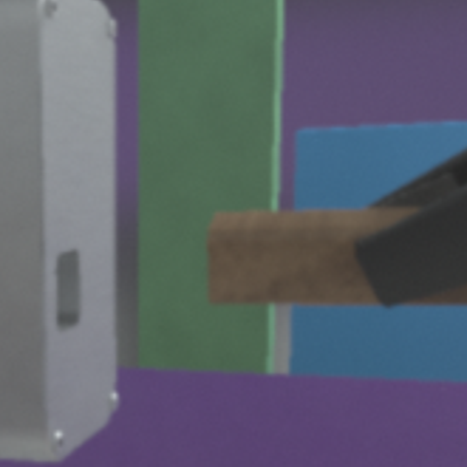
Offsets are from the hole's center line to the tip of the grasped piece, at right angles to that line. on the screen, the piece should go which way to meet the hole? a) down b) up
a

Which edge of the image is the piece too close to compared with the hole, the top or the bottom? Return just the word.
top
